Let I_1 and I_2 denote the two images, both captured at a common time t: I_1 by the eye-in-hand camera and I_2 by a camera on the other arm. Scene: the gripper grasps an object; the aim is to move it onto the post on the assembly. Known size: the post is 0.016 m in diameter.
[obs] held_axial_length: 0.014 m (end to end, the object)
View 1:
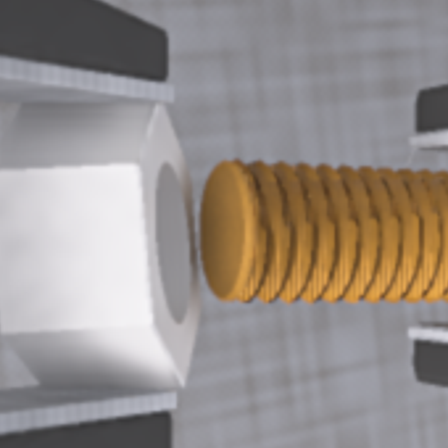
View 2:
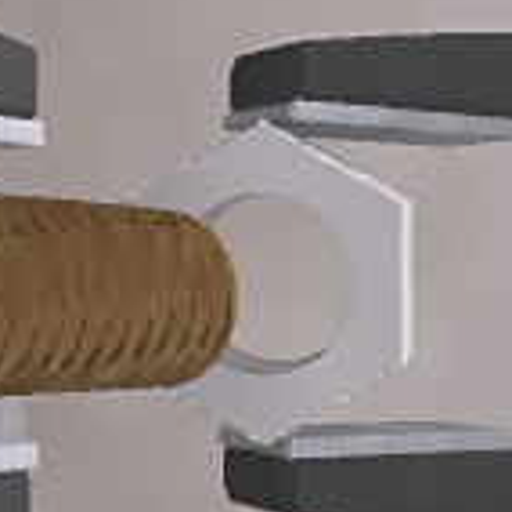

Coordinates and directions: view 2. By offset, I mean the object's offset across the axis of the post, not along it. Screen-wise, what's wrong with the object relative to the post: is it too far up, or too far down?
It's too far up on the screen.

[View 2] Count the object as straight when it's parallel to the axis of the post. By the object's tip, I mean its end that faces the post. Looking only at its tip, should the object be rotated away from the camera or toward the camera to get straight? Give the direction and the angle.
Away from the camera, 29°

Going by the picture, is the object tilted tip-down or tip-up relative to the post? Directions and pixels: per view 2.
tip-down

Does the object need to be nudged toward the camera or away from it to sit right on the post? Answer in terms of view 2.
Away from it
